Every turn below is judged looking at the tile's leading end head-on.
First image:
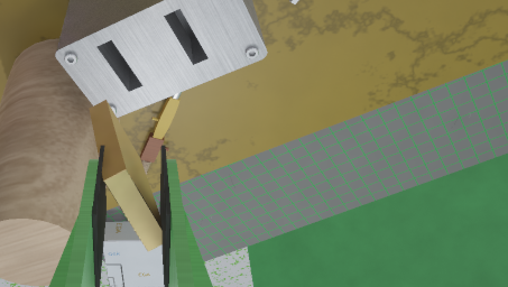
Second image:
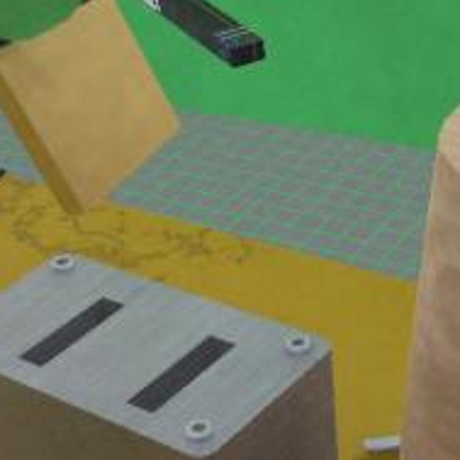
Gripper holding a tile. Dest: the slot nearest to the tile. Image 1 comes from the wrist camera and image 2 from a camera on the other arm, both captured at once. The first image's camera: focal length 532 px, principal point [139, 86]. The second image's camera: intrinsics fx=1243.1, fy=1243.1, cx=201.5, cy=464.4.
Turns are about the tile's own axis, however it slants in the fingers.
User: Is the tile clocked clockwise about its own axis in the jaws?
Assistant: yes
